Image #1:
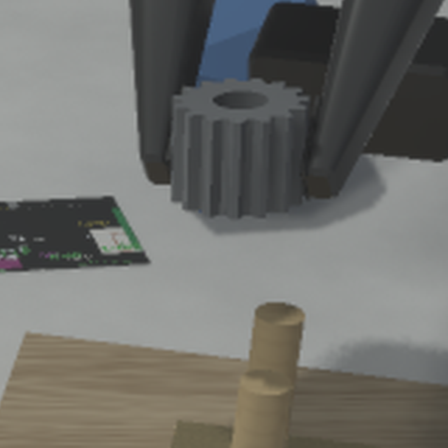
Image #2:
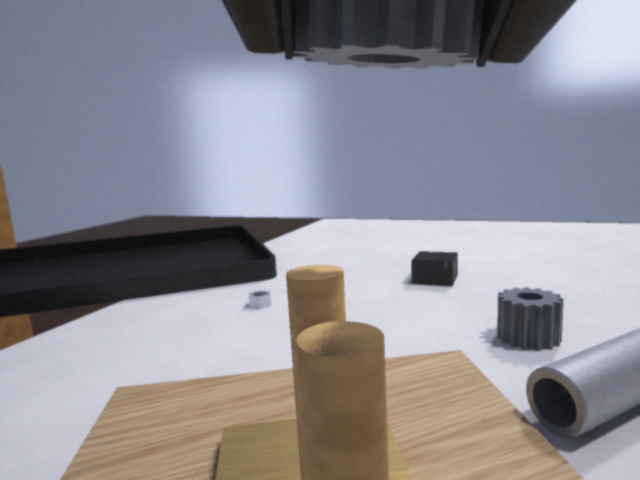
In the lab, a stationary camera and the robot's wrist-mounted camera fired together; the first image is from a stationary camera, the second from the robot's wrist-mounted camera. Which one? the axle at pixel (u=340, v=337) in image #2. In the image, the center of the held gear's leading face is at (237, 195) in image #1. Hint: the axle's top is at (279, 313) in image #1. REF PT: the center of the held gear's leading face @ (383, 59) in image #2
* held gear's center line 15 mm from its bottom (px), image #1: (239, 125)
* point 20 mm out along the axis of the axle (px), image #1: (291, 229)
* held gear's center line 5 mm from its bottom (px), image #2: (385, 23)
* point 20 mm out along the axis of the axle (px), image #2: (331, 173)
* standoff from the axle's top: 35.4 mm
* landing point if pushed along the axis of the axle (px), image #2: (389, 285)
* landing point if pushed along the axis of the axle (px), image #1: (218, 348)
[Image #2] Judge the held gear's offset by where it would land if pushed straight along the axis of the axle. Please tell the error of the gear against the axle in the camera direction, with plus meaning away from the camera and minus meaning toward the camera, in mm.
+21.0 mm
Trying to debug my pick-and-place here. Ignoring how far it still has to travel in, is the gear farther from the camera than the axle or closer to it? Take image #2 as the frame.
Farther
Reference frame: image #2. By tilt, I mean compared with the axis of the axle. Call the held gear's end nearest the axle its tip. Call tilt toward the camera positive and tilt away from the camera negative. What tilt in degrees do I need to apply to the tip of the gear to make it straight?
+2°
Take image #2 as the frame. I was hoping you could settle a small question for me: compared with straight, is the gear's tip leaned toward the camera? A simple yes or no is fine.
No
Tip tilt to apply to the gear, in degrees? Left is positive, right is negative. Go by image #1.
+5°
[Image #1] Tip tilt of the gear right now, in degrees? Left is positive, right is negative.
-5°
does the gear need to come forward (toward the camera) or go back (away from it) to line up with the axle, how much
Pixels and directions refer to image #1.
back, 18.7 mm
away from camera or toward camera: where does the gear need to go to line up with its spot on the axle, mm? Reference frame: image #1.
away from camera, 18.7 mm
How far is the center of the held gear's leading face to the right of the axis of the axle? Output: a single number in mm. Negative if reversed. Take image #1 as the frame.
-12.0
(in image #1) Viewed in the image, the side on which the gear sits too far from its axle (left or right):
Left
